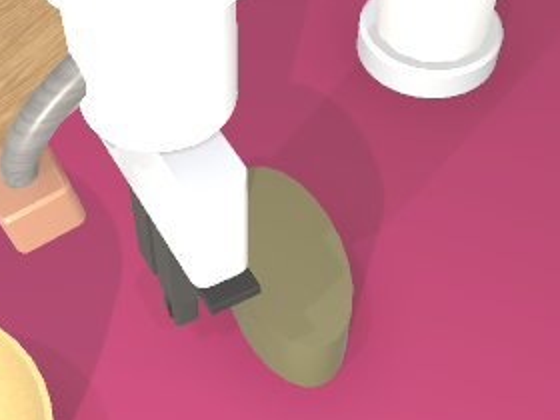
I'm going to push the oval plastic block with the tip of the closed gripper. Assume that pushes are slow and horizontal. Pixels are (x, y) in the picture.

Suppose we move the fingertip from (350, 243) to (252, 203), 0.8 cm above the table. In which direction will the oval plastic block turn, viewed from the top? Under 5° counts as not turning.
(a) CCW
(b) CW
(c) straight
a
